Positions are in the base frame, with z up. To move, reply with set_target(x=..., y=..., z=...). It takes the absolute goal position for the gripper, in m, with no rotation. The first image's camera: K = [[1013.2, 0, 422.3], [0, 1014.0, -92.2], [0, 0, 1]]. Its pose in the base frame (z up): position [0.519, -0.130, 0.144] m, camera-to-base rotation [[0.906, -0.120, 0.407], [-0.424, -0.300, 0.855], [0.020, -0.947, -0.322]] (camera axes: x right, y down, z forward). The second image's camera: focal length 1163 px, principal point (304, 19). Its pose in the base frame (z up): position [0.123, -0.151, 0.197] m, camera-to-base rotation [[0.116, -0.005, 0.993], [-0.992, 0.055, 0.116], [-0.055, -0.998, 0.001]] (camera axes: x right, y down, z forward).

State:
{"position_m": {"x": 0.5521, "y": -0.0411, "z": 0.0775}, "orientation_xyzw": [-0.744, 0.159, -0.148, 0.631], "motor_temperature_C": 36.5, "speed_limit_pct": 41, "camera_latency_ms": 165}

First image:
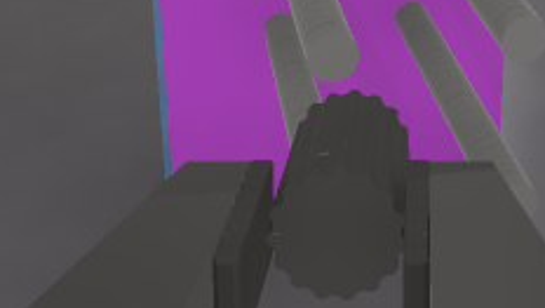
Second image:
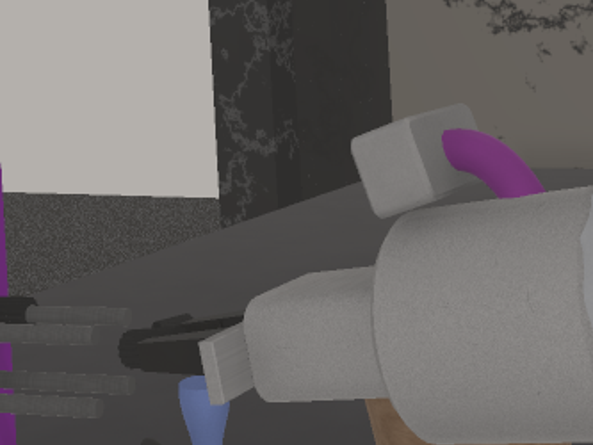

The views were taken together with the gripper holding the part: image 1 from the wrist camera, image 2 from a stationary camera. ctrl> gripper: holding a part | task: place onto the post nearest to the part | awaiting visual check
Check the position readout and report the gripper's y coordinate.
-0.0411
